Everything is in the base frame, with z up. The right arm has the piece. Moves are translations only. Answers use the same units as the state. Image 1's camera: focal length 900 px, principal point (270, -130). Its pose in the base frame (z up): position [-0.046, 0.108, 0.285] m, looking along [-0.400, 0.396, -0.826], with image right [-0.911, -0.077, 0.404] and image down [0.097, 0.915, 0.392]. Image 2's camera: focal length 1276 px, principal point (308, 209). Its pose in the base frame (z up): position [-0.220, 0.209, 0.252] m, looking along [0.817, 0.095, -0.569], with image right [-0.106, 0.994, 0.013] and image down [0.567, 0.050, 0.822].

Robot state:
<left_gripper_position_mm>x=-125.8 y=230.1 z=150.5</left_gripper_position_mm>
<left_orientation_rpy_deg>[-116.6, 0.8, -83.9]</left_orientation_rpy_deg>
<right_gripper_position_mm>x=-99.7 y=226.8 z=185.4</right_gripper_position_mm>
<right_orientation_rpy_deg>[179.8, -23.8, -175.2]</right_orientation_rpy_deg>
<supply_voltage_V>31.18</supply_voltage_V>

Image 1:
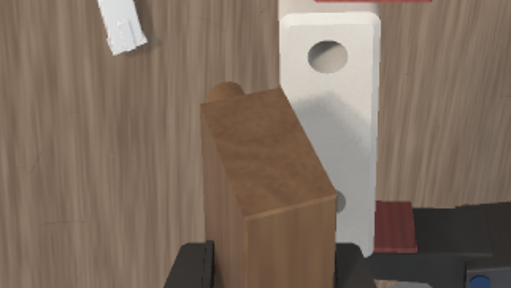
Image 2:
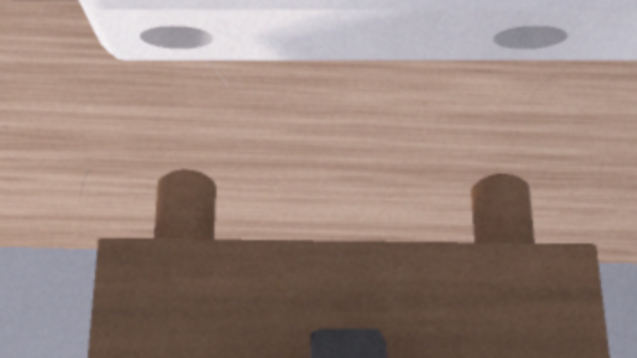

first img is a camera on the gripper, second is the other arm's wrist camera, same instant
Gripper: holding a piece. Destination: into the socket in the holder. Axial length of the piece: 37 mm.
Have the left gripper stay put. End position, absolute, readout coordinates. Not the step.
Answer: x=-125.8 y=230.1 z=150.5
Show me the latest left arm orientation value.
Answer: [-116.6, 0.8, -83.9]
